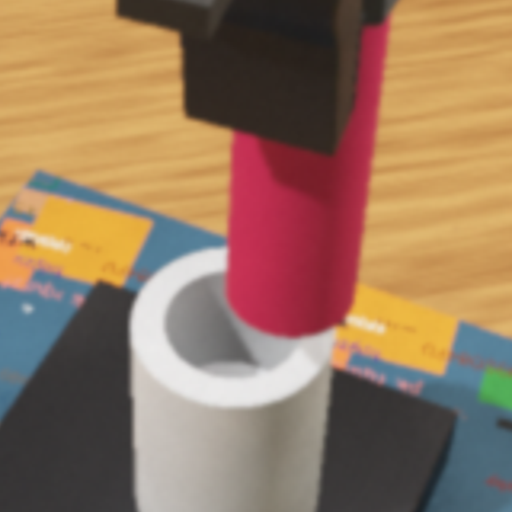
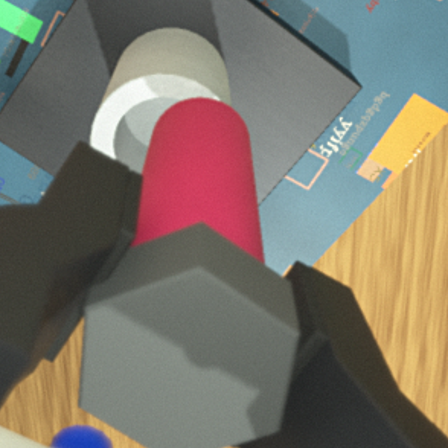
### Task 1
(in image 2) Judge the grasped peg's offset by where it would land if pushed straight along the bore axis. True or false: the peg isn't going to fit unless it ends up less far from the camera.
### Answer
False
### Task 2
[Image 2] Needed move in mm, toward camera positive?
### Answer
-8.7 mm
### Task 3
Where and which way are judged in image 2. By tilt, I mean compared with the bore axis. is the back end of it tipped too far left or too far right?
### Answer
left
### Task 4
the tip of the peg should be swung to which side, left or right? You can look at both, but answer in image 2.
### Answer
left
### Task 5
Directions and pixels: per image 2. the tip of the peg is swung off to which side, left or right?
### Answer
right
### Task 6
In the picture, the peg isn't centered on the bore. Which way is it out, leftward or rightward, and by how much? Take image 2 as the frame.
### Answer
Rightward, 9.5 mm
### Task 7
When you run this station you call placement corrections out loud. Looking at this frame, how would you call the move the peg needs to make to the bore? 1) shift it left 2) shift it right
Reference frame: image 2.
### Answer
1
